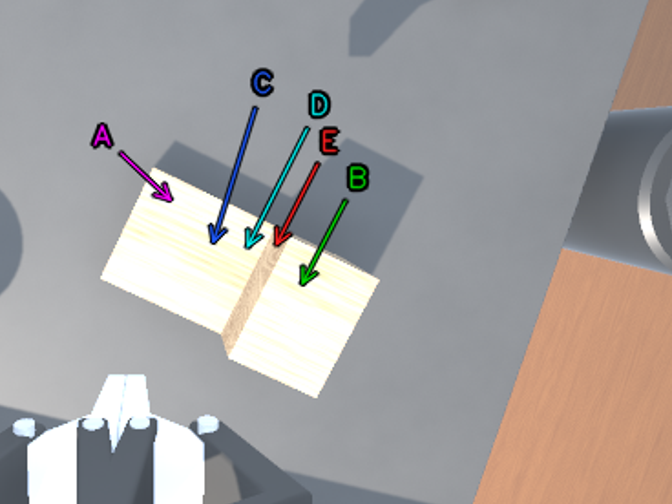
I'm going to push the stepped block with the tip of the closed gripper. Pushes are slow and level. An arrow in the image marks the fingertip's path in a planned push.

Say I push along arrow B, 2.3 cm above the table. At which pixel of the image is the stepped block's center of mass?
[257, 287]

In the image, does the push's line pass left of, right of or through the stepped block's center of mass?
Right of it

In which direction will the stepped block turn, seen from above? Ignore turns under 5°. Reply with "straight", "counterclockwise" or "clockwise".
clockwise
